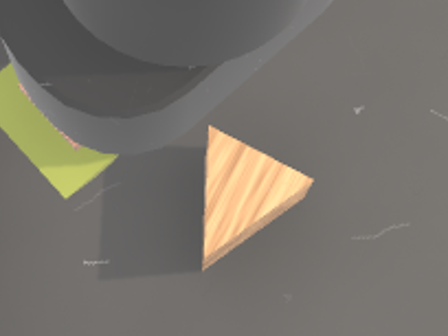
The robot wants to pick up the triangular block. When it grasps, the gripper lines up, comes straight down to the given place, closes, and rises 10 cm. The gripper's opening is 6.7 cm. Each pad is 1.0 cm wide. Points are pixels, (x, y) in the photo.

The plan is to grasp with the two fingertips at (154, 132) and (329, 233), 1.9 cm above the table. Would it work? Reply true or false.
true
